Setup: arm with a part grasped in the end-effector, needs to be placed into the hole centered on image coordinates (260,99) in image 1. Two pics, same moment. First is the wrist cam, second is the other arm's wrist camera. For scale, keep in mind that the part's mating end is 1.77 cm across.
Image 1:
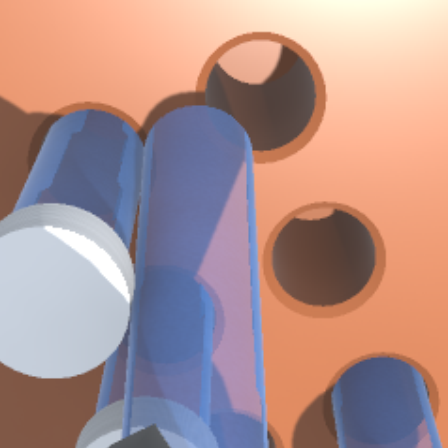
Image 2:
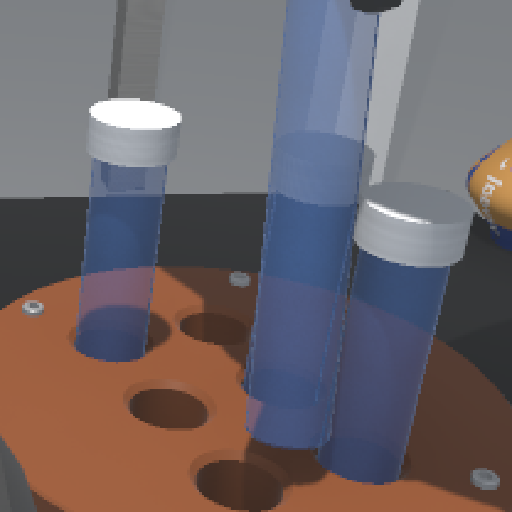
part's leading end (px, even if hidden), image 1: (198, 152)
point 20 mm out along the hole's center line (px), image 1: (262, 132)
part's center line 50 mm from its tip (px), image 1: (196, 328)
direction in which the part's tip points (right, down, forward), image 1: [-0.03, -0.64, 0.77]
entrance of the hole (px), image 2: (240, 479)
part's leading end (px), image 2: (286, 435)
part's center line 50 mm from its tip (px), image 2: (311, 207)
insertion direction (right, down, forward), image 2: [-0.04, 0.89, 0.44]
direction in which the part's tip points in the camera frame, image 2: [-0.03, 0.96, 0.26]
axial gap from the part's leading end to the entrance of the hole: 7.1 mm
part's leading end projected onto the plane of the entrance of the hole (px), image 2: (281, 462)
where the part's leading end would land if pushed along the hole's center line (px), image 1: (199, 140)
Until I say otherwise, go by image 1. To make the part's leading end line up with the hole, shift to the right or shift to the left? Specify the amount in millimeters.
right, 10.1 mm
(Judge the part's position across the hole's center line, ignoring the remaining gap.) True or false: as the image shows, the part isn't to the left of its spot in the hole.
False
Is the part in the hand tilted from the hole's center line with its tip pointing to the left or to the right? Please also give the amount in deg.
left, 1°
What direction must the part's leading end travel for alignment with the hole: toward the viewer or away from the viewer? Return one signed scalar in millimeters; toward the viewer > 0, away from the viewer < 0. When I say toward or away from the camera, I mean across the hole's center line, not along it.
7.2
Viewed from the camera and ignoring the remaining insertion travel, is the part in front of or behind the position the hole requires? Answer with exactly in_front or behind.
behind
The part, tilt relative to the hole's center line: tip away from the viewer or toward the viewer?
toward
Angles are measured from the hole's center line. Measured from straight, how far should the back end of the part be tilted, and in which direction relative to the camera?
11°, toward the camera
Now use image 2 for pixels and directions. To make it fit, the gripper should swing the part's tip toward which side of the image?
Left
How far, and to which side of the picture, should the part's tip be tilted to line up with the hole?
4° to the left
